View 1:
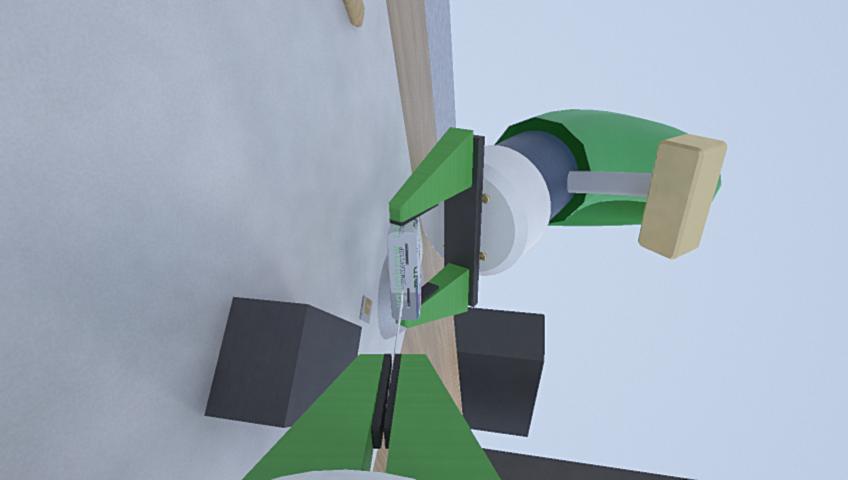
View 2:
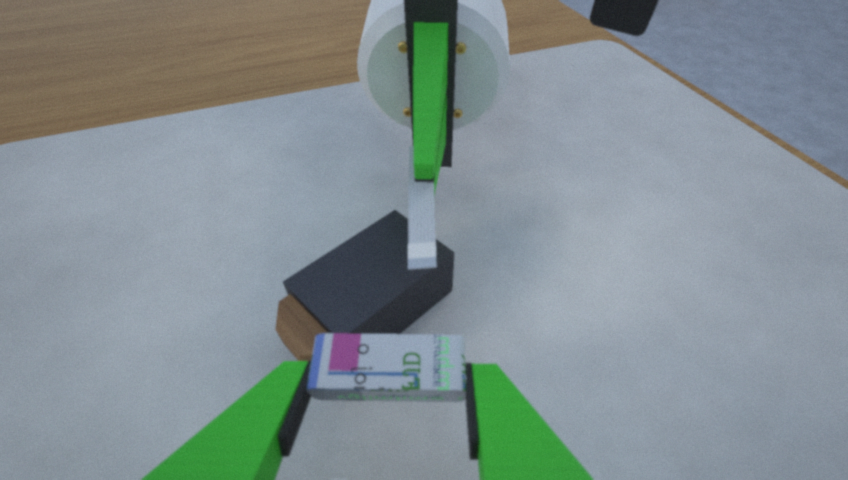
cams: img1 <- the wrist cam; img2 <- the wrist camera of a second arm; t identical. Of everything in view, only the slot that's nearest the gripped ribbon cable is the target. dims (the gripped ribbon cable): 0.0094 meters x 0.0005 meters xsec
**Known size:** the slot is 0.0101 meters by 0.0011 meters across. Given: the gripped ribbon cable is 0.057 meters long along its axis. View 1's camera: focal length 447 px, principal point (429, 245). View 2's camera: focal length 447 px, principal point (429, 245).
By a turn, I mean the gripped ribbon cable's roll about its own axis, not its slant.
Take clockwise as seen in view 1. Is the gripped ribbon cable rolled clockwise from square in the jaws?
Yes
